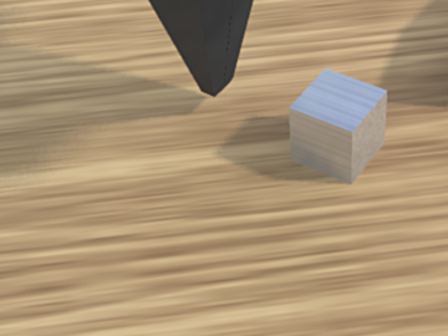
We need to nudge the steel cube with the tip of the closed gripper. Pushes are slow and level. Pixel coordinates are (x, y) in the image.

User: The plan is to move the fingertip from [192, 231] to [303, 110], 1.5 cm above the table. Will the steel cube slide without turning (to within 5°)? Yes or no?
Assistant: No
